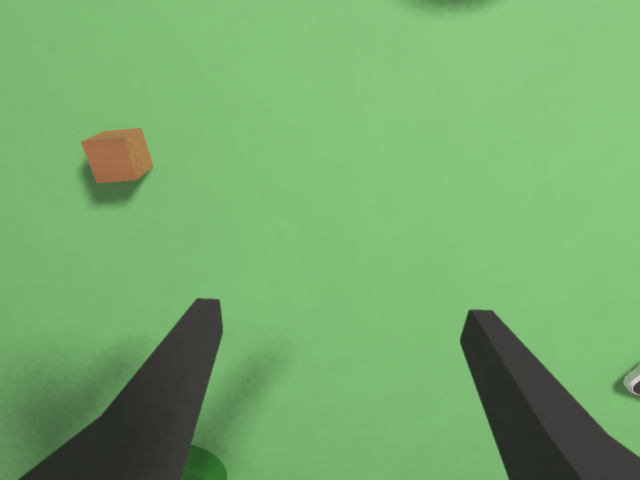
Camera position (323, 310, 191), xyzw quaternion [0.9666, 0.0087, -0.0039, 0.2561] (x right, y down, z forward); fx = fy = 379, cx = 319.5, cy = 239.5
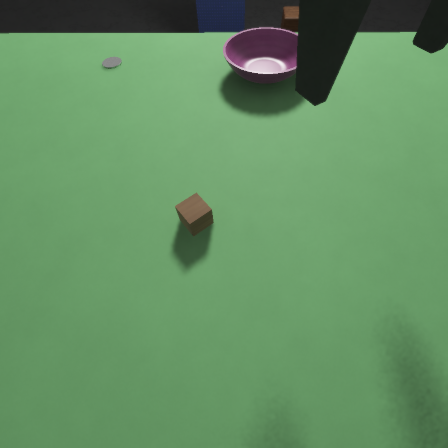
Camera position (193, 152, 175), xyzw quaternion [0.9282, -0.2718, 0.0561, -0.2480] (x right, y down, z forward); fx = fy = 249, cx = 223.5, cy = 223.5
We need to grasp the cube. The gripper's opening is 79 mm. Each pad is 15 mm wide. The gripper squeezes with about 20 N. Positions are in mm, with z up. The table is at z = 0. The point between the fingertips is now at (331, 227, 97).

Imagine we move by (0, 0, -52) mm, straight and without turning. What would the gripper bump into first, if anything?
Nothing

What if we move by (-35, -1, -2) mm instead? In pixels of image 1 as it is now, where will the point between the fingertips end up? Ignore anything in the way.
(238, 316)

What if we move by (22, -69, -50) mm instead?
(375, 356)
